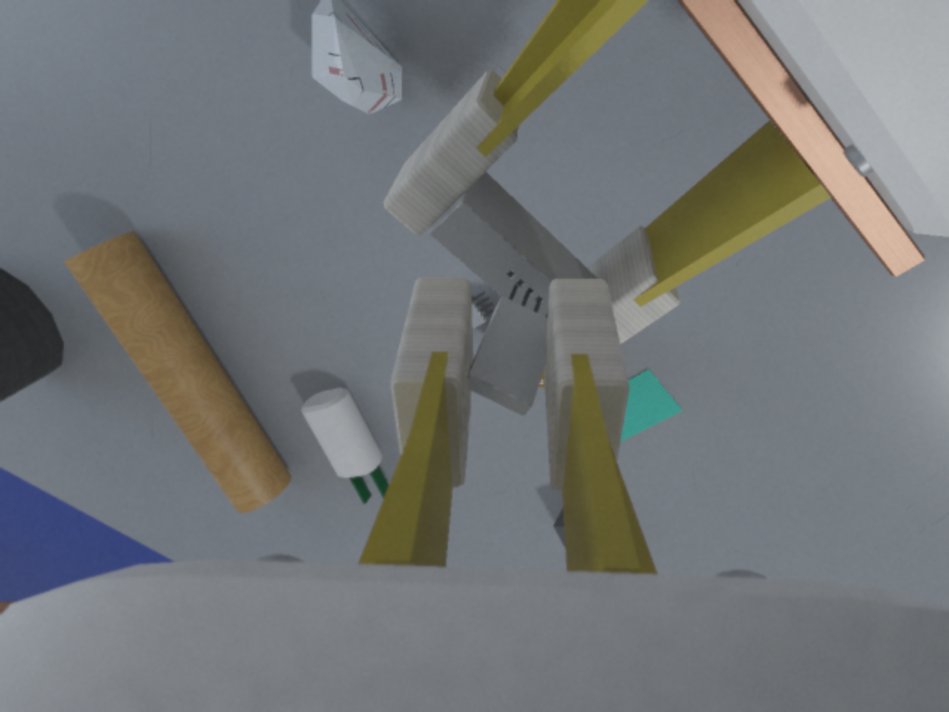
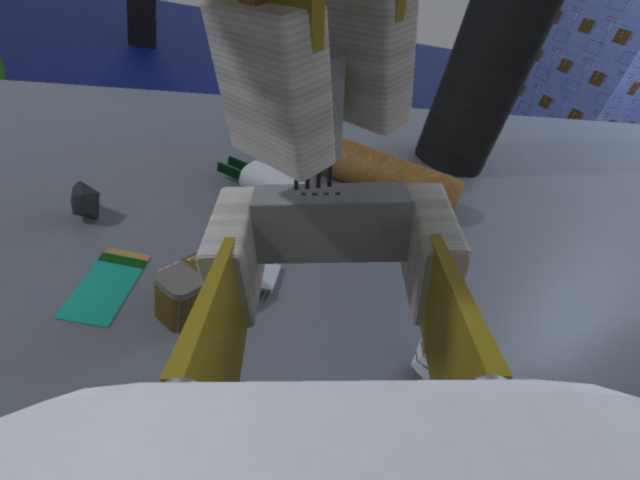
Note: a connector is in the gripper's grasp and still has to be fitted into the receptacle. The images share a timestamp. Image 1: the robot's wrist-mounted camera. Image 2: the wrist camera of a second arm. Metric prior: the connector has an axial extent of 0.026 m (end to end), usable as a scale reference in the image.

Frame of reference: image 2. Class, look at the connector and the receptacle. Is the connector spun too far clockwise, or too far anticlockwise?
anticlockwise

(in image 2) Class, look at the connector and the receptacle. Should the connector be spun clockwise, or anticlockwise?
clockwise

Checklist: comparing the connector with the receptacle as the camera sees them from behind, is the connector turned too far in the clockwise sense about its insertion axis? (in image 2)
No

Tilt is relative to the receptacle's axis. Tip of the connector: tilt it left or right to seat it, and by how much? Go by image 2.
Right by 3.5°

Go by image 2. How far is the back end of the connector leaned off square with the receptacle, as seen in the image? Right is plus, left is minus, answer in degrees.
3.5°

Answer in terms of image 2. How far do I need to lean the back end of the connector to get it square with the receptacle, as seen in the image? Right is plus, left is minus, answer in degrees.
-3.5°

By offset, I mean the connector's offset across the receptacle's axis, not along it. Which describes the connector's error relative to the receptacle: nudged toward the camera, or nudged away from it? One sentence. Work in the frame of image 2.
It's nudged toward the camera.

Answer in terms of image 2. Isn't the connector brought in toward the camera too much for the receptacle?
Yes

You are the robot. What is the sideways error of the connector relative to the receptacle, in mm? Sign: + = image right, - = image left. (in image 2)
-1.6 mm

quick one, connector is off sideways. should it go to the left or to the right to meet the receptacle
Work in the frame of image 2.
to the right

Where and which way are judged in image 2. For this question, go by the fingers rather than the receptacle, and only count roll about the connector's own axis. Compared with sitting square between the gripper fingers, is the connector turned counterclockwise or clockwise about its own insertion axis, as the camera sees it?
Clockwise

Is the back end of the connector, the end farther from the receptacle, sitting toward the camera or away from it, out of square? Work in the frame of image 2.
Away from it
